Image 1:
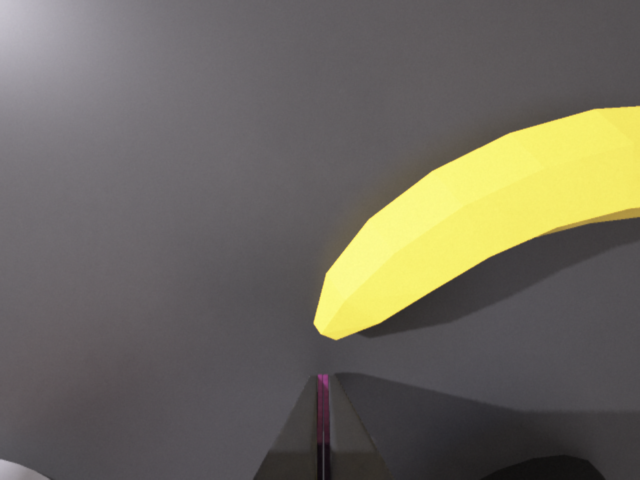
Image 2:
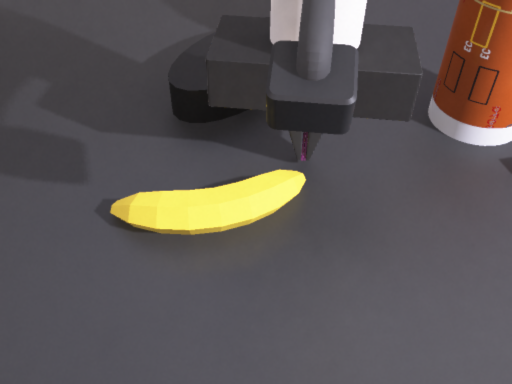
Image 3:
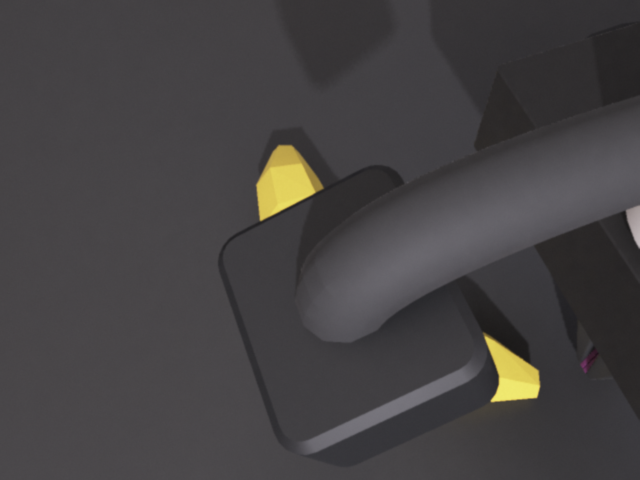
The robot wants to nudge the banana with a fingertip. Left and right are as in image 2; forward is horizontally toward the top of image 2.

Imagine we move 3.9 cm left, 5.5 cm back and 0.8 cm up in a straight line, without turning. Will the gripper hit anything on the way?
Yes
